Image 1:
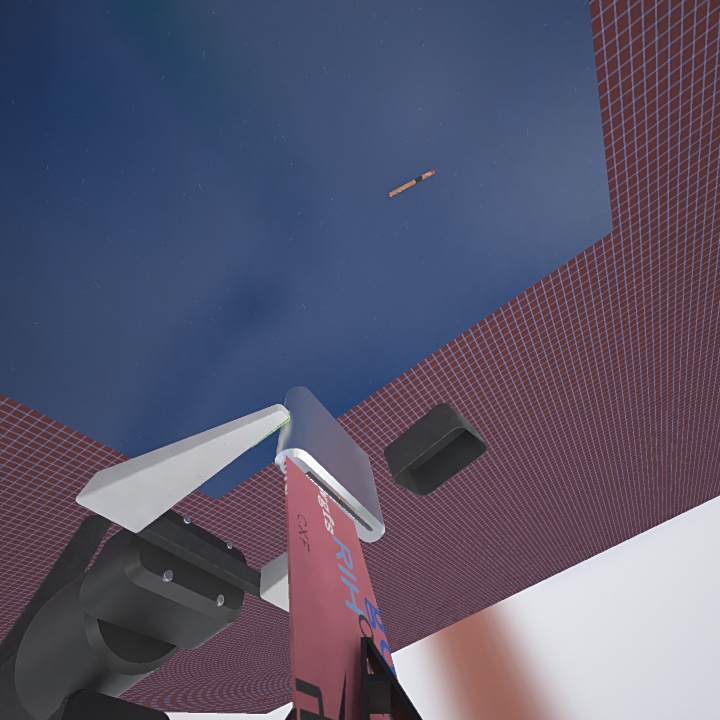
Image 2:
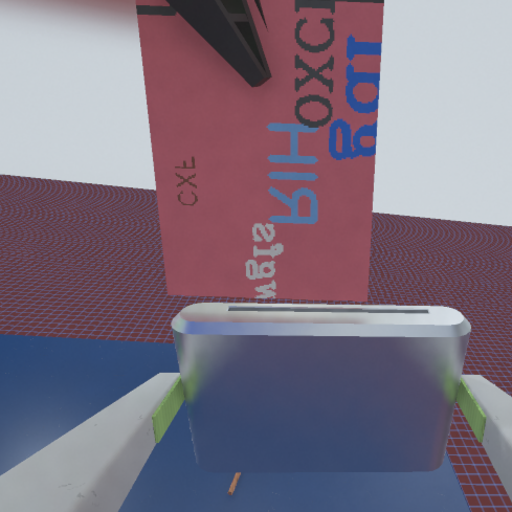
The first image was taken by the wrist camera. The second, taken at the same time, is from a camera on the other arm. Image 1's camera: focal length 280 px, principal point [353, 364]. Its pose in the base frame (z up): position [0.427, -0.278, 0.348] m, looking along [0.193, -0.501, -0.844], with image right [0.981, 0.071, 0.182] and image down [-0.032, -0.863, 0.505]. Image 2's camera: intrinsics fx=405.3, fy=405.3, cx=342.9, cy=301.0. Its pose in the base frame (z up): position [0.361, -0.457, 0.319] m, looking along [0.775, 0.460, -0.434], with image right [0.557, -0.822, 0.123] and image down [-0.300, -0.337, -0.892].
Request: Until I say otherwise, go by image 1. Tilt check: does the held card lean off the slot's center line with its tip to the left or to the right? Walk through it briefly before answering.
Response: Tip at [322, 491]
50 mm back along its center line: [347, 630]
If it were straight, that would be at [326, 642]
The difference has a component of 22.6 px to the right
At about 3.59 px/mm, that's 22.6 / 3.59 = 6.3 mm
Its back end leans asin(6.3 / 50) = 7° that way, so its tip points to the left
=> Left
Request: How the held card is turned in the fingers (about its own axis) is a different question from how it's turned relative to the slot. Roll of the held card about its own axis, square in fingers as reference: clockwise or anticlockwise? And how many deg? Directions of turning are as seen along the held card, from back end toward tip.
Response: Anticlockwise, 31°
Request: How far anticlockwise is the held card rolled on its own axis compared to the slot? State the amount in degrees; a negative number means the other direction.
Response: -2
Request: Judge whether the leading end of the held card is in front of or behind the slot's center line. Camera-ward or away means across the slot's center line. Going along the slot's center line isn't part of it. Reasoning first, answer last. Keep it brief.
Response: Image 1: tip at [322, 491], slot at [342, 504]
Image 2: tip at [268, 298], slot at [329, 309]
Let g be the gap along the axis, d the offset away from image 1's camera, and s the offset to the right in image 1
s ≈ -8.8 mm
In image 1 it looks -6.1 mm out along the axis: 0.8 g + 0.59 d + 0.02 s = -6.1
In image 2 it looks 2.8 mm out along the axis: 0.88 g - 0.25 d + 0.4 s = 2.8
Solving: g = 3.1 mm, d = -14.3 mm
=> In front
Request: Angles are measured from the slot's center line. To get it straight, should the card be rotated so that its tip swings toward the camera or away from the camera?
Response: Toward the camera
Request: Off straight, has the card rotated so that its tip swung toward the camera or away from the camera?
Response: Away from the camera
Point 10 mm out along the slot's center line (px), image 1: [344, 524]
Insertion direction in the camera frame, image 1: [-0.12, -0.45, 0.88]
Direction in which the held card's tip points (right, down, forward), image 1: [-0.25, -0.37, 0.89]
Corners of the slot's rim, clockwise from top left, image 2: [229, 306], [427, 309], [429, 313], [227, 310]
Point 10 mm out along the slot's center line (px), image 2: [330, 276]
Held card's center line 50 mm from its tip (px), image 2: [262, 93]
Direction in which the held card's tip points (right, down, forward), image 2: [-0.03, 0.95, 0.32]
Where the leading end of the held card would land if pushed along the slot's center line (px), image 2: [268, 308]
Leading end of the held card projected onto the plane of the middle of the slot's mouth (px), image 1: [322, 485]
